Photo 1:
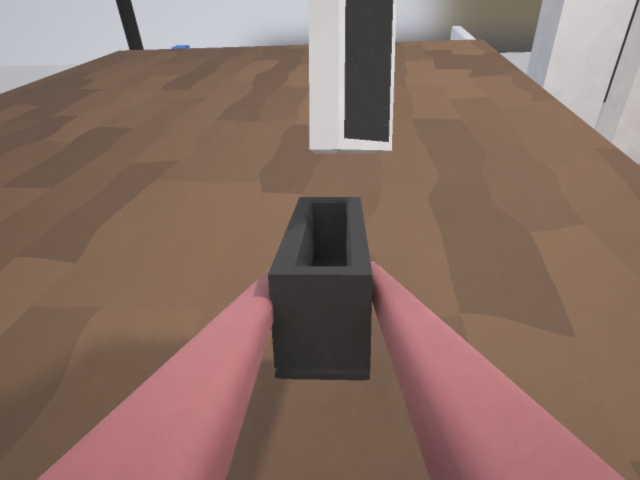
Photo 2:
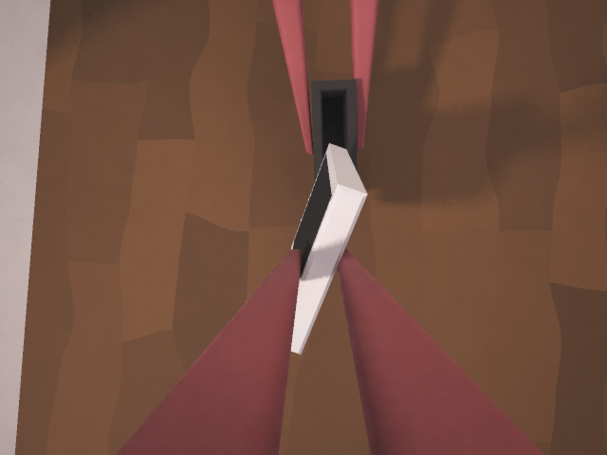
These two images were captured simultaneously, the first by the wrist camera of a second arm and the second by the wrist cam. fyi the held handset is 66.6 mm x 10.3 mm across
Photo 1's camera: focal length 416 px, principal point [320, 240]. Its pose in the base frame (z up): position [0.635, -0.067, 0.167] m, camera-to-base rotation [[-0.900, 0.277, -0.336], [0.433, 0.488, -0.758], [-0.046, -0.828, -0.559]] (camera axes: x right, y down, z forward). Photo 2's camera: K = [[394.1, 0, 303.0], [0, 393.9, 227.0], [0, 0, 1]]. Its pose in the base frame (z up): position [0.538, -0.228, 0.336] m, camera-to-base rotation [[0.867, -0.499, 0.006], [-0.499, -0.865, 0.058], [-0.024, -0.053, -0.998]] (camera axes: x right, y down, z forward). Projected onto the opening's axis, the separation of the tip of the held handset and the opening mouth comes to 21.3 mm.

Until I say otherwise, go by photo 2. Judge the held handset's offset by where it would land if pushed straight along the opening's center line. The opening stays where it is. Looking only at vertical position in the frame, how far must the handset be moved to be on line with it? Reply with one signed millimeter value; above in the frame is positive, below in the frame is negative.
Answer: +29 mm
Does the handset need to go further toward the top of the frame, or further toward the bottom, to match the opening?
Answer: Further toward the top
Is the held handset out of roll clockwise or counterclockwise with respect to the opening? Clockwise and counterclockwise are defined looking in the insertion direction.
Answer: clockwise
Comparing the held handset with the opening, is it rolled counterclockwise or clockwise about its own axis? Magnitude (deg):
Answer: 21° clockwise
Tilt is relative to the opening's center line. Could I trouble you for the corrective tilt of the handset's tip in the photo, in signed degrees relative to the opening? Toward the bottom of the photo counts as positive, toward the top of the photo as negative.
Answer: +8°
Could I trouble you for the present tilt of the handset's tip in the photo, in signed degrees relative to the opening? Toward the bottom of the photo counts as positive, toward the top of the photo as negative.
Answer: -8°
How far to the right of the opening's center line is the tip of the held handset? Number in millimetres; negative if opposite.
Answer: -11
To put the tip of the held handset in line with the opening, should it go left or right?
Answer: right
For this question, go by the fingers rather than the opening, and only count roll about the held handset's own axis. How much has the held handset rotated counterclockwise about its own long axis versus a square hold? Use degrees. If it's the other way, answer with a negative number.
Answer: -21
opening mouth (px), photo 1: [326, 225]
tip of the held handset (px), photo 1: [357, 153]
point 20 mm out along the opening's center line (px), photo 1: [325, 169]
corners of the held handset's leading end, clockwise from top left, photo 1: [315, 153], [335, 153], [387, 153], [372, 153]
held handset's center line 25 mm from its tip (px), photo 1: [358, 88]
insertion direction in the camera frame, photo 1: [0.02, 0.94, 0.34]
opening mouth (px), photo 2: [335, 149]
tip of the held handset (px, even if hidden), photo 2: [317, 199]
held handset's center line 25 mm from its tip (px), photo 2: [317, 211]
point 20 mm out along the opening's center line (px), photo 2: [336, 149]
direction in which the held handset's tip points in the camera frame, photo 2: [0.03, -0.33, 0.94]
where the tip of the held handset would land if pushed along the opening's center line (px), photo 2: [317, 195]
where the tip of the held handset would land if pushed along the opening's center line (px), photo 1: [356, 204]
